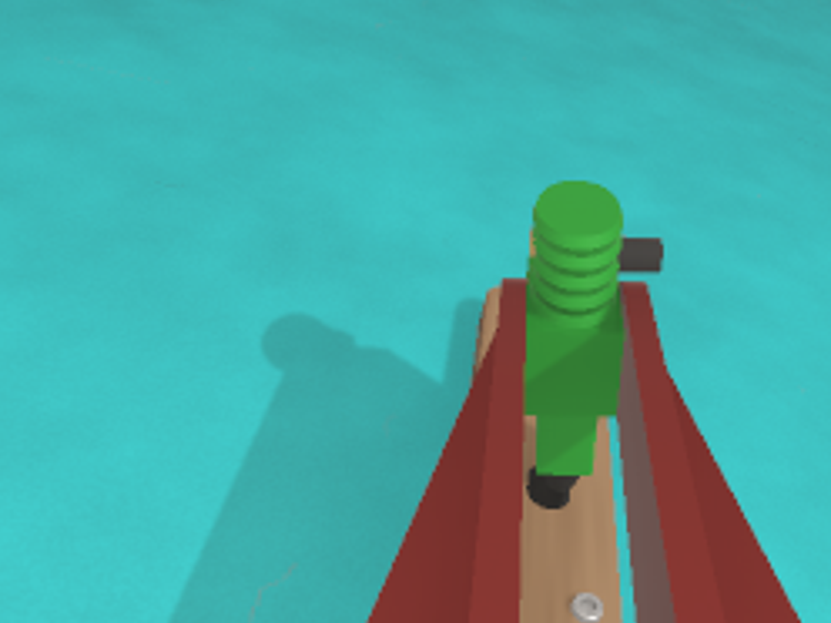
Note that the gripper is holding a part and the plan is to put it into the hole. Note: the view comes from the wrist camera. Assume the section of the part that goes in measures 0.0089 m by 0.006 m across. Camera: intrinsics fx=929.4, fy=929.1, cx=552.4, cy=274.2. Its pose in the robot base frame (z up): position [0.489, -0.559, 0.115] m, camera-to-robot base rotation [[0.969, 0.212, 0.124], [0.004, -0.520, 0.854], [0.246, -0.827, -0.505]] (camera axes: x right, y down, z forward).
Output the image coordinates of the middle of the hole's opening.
[548, 486]

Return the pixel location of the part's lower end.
[561, 478]

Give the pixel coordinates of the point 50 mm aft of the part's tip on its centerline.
[578, 214]

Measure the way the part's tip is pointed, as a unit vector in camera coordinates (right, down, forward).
[-0.04, 0.84, 0.54]

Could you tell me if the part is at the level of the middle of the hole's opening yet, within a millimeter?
yes

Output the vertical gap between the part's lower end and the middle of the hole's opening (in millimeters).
0.6 mm

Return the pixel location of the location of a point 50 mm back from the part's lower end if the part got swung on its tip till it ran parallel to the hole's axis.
[651, 221]

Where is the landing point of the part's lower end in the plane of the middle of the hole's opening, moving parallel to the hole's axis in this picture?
[560, 481]

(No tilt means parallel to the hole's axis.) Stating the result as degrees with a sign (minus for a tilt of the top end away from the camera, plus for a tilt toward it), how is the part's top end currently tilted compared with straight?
+4°

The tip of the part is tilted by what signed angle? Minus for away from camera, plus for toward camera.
-4°

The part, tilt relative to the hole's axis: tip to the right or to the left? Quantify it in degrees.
right, 11 deg

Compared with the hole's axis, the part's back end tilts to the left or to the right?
left

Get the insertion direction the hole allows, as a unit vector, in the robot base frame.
[0.00, 0.00, -1.00]

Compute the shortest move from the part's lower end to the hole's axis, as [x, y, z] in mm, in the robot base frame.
[-2.0, -1.7, 0.0]

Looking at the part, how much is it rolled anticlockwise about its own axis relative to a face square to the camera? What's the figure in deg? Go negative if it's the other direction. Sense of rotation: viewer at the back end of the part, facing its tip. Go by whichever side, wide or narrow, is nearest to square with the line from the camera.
4

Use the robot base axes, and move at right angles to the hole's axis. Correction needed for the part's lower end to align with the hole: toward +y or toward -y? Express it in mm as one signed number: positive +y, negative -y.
-1.7

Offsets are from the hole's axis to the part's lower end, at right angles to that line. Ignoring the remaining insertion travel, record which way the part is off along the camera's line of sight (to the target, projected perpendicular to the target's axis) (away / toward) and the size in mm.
Away, 2.1 mm
